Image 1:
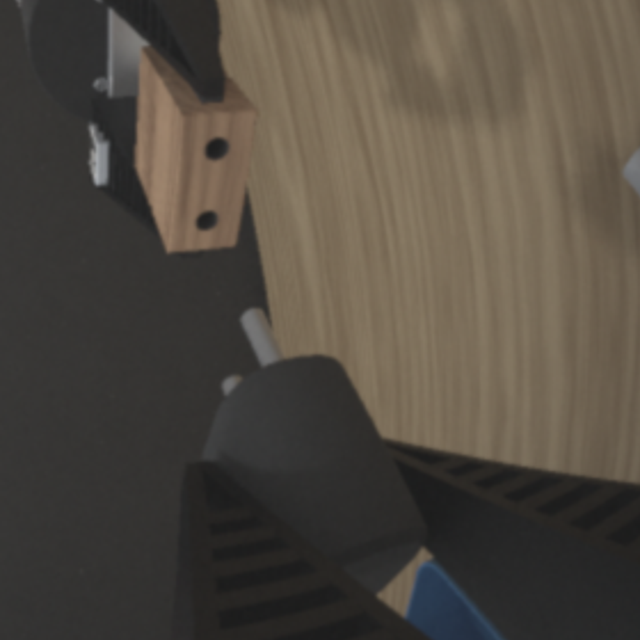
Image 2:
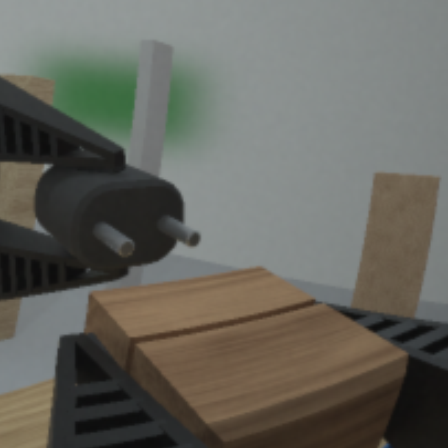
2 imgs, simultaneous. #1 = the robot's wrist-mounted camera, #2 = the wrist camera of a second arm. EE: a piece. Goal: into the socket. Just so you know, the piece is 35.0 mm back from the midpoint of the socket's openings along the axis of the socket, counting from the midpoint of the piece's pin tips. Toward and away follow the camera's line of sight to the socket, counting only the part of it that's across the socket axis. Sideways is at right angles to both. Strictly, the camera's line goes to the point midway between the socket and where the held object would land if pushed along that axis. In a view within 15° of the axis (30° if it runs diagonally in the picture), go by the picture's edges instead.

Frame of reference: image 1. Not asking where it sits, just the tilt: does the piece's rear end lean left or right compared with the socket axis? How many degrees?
2° right

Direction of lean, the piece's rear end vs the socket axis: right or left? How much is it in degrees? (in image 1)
2° right

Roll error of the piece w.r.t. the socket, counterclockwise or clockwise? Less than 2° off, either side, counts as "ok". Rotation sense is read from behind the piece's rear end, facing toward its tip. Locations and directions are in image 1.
ok

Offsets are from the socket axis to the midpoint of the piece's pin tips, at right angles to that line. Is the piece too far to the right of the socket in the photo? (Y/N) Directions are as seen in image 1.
N

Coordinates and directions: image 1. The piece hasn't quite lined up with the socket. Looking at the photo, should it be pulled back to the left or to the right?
It should be pulled back to the right.

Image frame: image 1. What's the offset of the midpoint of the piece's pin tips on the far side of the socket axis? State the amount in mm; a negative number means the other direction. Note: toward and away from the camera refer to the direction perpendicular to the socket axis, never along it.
+12.9

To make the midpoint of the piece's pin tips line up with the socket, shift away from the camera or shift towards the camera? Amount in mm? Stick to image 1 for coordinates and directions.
12.9 mm towards

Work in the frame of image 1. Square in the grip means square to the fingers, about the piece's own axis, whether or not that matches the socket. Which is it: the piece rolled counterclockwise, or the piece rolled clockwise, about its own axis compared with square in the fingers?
Counterclockwise

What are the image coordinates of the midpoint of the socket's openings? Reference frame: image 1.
(212, 186)

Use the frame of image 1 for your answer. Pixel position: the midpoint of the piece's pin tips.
(241, 349)

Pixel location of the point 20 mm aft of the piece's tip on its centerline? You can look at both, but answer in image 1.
(275, 429)

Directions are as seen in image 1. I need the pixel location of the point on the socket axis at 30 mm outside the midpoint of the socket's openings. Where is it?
(256, 272)

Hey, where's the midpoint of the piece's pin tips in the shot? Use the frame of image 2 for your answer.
(161, 244)

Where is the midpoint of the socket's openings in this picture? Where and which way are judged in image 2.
(173, 321)

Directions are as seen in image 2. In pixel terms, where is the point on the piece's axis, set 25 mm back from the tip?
(119, 218)

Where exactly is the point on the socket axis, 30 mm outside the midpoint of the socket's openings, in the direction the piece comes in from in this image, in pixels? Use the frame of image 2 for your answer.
(111, 264)

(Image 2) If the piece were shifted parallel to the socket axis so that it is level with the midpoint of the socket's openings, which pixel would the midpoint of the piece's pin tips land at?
(241, 301)

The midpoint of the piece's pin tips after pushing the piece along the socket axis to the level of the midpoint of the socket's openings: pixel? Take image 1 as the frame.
(197, 241)

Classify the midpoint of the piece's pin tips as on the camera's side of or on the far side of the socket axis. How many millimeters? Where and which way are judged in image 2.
11.1 mm to the far side

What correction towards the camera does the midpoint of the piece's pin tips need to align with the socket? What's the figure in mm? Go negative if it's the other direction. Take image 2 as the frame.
+11.1
